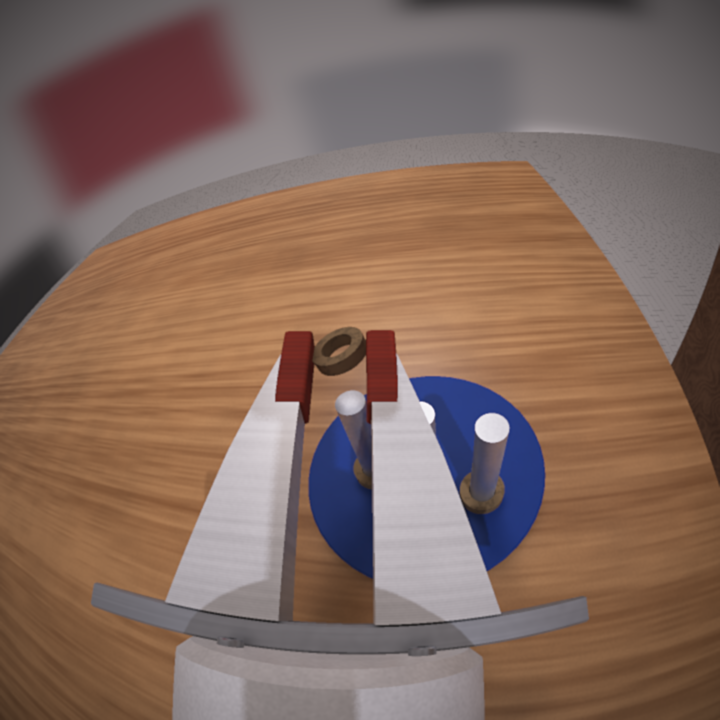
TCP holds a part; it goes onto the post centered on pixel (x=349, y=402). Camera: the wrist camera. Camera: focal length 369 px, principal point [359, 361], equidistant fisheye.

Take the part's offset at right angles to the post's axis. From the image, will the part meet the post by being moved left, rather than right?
Yes

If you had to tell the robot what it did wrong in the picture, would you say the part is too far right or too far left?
I'd say it's too far right.

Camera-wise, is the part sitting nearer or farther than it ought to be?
farther

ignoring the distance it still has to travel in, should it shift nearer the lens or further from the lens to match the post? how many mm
nearer the lens, 8.4 mm

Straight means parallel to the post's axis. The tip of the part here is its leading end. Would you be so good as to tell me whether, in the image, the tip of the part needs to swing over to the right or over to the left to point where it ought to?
It needs to swing 10.1° over to the left.

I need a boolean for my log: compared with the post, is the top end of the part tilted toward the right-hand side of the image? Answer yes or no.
no

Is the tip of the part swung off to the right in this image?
Yes.

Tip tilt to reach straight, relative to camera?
8.8° away from the camera.

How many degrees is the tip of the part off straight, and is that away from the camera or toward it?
8.8°, toward the camera

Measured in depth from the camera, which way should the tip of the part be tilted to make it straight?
Away from the camera
